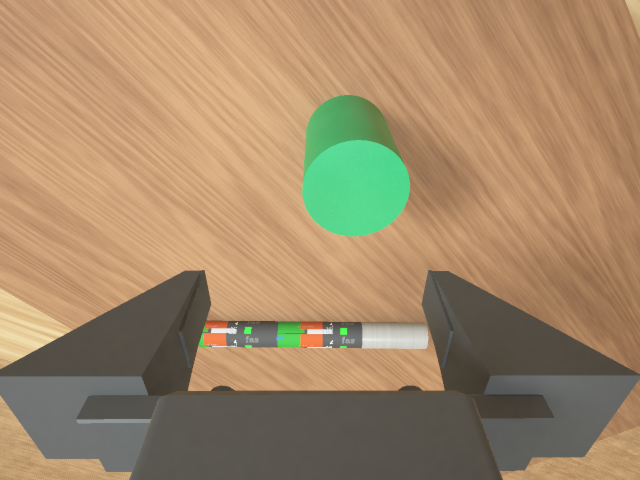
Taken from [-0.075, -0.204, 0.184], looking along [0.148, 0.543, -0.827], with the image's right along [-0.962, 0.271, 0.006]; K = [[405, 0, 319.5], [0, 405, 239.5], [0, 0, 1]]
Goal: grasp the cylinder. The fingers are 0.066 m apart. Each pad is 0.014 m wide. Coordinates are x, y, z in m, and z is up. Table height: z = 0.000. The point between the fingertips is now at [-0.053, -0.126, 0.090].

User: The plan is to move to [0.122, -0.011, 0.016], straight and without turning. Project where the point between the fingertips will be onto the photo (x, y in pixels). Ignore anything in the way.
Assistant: [115, 394]

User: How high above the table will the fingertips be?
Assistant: 0.016 m

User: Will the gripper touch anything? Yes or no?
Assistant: No
